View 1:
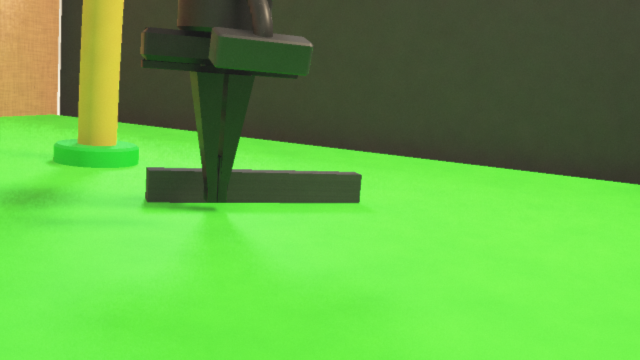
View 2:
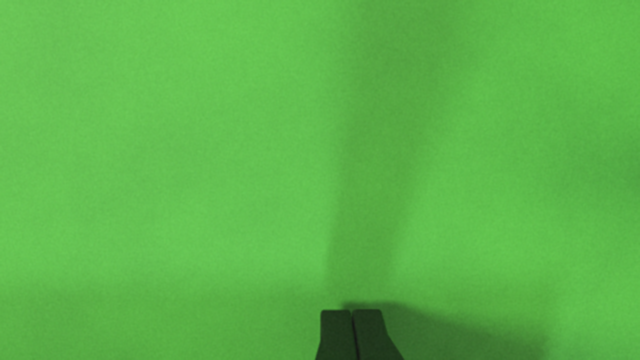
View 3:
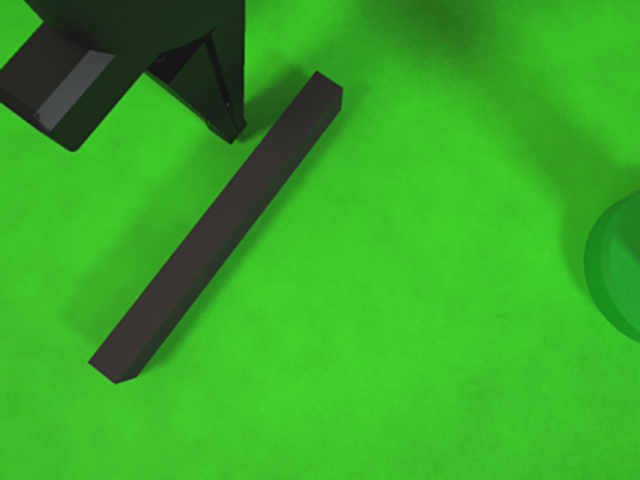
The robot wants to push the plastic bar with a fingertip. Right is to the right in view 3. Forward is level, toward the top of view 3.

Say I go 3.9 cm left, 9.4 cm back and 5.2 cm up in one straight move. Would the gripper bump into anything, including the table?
No.
